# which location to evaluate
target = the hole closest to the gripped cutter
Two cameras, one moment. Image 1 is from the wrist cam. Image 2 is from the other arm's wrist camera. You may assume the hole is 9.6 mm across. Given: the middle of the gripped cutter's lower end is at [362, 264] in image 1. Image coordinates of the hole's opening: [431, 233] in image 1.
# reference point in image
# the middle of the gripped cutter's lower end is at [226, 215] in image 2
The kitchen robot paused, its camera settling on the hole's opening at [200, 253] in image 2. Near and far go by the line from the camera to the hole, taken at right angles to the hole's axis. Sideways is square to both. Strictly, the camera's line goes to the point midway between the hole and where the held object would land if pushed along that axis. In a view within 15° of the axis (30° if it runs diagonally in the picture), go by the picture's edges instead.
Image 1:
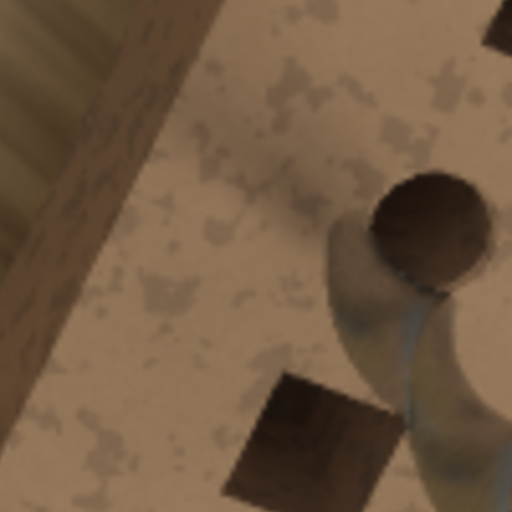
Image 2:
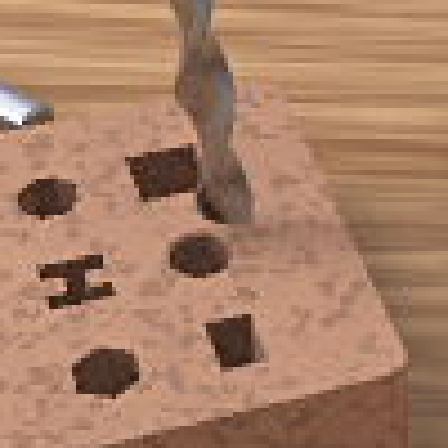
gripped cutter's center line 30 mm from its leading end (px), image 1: [476, 447]
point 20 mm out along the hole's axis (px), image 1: [491, 341]
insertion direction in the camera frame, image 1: [-0.16, -0.31, 0.94]
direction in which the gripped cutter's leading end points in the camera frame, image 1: [-0.22, -0.32, 0.92]
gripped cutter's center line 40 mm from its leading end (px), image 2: [190, 11]
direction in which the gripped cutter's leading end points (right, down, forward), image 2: [-0.01, 0.69, 0.72]
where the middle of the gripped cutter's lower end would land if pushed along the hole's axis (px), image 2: [227, 232]
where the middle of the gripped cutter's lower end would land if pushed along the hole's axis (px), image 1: [353, 246]
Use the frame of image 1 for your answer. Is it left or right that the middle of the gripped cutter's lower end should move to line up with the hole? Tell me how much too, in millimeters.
right, 5.8 mm
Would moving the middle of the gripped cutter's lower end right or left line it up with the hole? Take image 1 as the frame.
right
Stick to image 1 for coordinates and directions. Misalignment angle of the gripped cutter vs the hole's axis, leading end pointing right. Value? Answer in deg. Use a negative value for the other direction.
-3
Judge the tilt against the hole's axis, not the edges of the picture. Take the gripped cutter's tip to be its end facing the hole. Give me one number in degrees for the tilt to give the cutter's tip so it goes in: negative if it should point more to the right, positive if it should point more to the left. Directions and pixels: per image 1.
-3°
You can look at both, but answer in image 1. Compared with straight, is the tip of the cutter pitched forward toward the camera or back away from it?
The tip is pitched forward toward the camera.
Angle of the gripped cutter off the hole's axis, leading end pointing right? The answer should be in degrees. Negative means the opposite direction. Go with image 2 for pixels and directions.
4
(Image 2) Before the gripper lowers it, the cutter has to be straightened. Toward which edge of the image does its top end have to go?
Right
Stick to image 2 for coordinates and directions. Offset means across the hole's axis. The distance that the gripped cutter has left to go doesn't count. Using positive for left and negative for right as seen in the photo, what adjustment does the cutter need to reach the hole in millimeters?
+4.4 mm
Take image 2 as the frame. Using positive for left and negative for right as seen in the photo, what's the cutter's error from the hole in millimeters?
-4.4 mm
